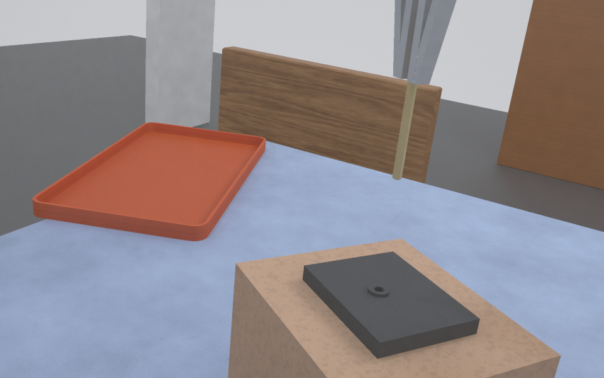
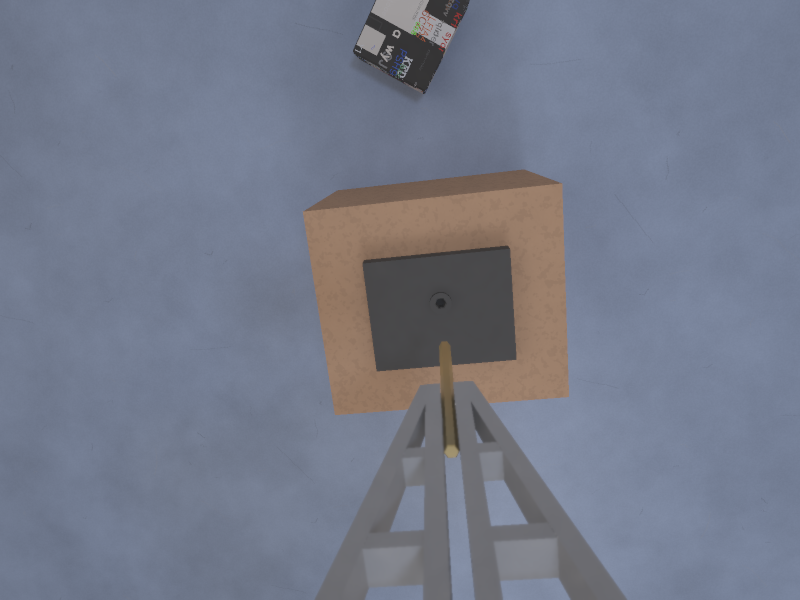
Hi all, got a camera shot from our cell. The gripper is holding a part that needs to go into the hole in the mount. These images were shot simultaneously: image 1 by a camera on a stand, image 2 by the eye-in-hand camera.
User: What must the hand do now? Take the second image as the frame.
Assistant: It's lined up and straight, so push it straight in.
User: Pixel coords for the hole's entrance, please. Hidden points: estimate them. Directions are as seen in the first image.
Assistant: [378, 288]
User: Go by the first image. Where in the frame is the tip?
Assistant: [396, 178]
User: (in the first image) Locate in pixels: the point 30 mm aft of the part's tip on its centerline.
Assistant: [411, 90]
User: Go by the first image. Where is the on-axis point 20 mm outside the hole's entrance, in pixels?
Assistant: [387, 238]
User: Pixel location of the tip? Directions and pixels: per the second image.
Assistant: [444, 345]
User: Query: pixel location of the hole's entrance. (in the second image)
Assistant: [440, 303]
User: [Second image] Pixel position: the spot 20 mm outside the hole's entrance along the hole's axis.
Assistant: [442, 321]
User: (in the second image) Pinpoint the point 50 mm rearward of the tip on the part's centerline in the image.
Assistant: [450, 433]
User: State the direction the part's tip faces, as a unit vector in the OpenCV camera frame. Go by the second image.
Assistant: [0.06, -0.28, 0.96]
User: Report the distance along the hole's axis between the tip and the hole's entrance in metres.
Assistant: 0.0423 m
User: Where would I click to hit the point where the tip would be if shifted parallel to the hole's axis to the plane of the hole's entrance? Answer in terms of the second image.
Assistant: [441, 303]
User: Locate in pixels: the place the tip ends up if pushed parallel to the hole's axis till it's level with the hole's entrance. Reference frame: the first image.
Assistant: [378, 288]
